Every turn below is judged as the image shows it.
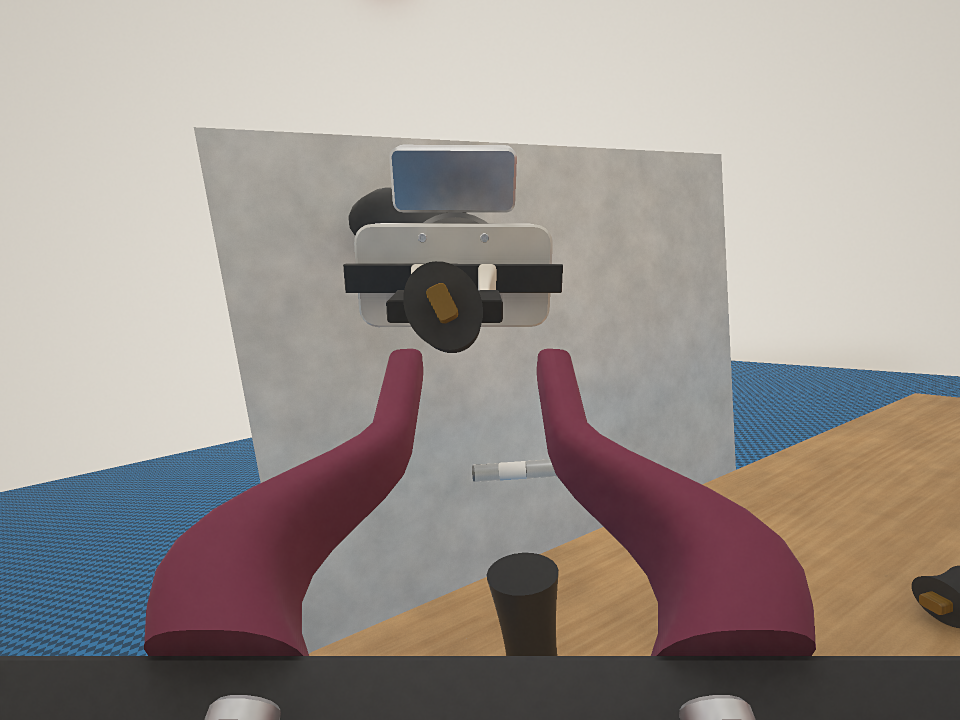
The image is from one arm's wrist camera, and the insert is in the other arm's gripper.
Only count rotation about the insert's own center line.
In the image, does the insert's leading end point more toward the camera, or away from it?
toward
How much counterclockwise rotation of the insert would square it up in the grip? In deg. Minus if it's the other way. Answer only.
-26.5
